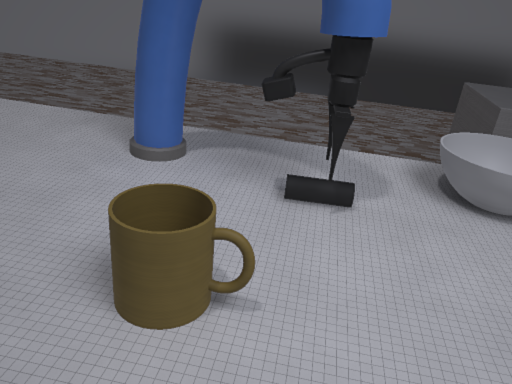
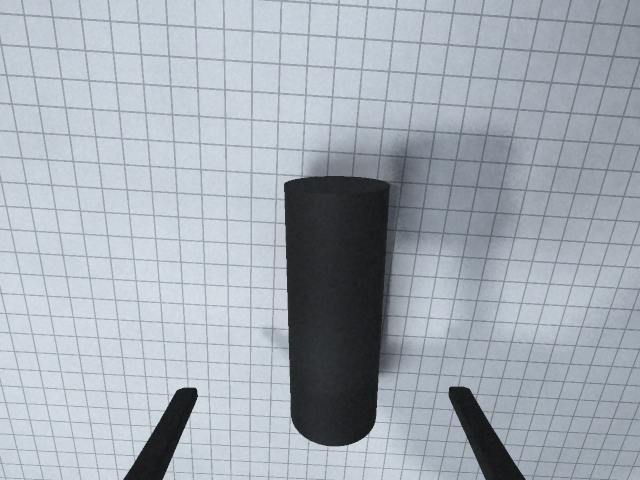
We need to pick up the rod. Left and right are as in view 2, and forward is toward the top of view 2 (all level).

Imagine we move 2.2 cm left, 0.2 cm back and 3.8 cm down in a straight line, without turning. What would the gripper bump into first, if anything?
The rod
